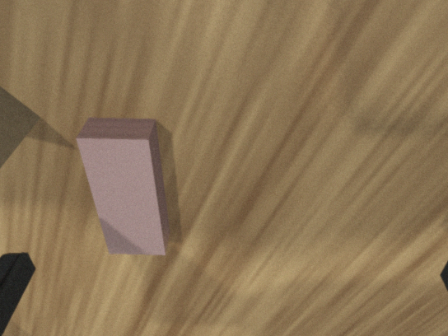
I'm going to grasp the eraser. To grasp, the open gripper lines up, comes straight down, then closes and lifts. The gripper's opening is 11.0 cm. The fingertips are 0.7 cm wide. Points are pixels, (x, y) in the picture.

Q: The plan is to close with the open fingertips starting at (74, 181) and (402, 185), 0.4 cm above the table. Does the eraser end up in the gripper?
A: Yes.
